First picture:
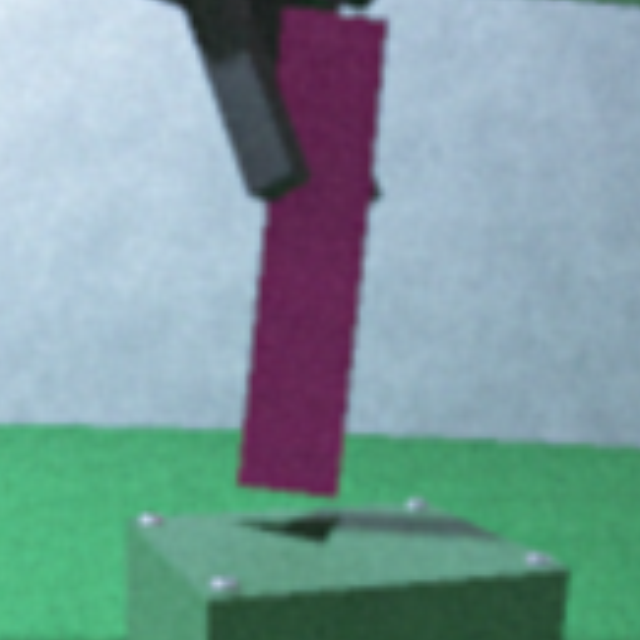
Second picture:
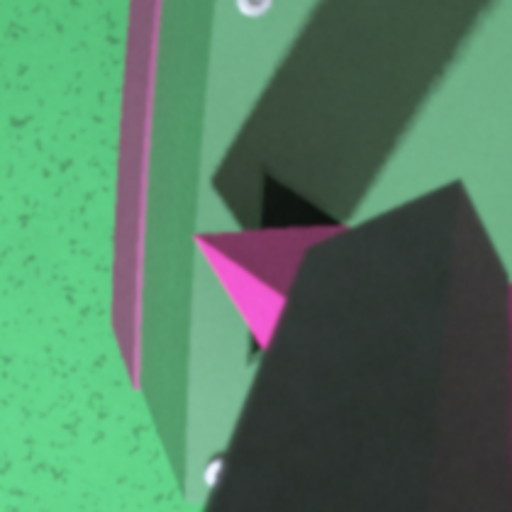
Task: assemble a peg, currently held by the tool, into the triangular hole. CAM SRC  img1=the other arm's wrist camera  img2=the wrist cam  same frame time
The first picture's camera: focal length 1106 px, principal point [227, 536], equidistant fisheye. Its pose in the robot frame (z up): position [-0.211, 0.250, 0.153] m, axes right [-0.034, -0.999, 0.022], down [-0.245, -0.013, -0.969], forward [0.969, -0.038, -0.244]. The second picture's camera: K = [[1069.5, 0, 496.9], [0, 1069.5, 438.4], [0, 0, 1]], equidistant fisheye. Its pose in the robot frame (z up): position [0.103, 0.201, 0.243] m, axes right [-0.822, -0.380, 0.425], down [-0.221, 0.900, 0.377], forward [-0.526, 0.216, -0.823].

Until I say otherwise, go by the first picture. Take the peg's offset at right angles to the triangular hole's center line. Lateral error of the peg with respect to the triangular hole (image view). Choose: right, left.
Left
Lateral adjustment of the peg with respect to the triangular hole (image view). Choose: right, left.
Right
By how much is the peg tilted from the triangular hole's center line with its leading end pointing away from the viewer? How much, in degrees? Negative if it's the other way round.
-1
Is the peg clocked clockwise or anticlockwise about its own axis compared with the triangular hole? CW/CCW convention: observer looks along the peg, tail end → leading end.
anticlockwise
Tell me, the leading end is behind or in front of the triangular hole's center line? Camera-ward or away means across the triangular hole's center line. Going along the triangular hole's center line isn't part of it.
behind
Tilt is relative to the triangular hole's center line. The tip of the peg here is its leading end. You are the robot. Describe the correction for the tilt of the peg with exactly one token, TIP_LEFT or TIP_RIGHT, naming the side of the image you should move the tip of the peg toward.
TIP_RIGHT
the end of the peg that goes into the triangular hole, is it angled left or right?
left
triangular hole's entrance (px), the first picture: [297, 526]
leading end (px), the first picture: [288, 488]
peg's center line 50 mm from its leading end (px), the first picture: [311, 285]
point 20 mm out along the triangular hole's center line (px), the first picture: [300, 445]
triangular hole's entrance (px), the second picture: [311, 267]
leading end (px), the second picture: [278, 278]
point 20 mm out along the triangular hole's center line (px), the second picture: [351, 302]
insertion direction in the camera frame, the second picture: [-0.43, -0.38, 0.82]
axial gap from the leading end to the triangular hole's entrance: 8.1 mm
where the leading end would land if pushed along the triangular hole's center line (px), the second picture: [265, 265]
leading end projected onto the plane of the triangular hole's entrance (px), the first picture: [287, 520]
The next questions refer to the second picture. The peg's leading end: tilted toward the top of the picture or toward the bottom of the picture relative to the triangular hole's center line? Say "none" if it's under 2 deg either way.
down
